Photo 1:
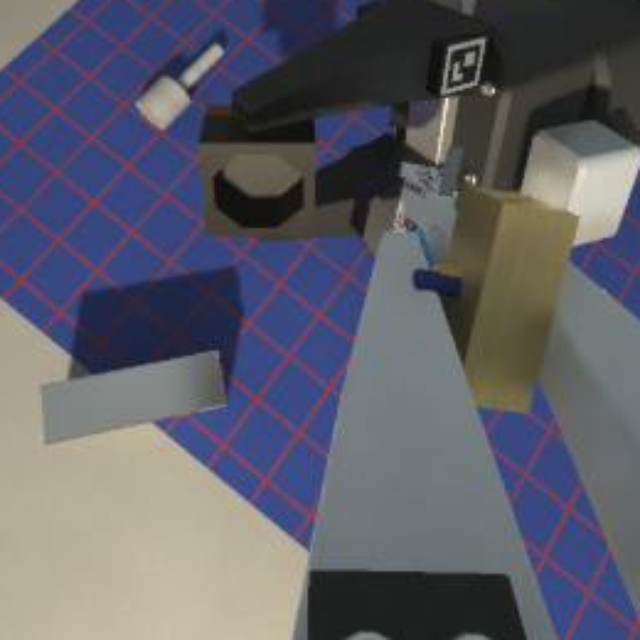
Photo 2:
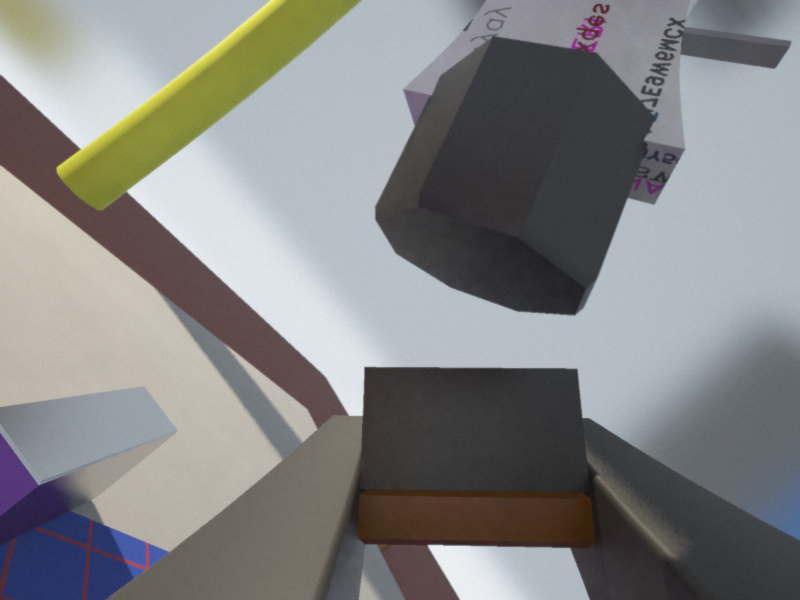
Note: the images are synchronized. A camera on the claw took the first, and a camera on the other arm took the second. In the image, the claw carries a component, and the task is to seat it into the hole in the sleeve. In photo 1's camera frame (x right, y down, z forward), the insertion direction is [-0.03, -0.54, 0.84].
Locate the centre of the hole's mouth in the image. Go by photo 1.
(258, 192)

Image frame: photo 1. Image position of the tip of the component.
(394, 211)

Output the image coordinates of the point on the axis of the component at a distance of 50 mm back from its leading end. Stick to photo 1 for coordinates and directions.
(461, 266)

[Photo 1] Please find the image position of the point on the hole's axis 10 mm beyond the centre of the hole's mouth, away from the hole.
(257, 213)

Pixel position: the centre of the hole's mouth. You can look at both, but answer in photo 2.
(459, 381)

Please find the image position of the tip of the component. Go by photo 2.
(476, 268)

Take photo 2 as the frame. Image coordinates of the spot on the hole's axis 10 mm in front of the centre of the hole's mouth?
(458, 327)

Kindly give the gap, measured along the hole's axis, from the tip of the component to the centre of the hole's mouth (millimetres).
7.4 mm

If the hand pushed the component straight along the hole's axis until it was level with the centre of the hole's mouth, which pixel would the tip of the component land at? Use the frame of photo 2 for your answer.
(478, 334)

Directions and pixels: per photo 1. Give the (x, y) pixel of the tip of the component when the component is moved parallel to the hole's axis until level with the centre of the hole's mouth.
(390, 196)

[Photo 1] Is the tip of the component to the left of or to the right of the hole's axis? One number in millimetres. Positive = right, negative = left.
36.8

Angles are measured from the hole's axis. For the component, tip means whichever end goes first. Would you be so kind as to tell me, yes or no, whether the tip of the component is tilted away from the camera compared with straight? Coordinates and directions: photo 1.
Yes

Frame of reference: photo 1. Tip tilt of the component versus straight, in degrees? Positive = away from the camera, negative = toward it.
+23°

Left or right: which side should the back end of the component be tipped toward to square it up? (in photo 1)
Left

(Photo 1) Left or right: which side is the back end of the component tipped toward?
Right

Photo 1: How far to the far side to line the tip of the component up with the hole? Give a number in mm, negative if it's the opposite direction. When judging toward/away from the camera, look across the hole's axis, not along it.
-5.8

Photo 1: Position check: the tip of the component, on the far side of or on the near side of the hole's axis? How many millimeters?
far side, 5.8 mm
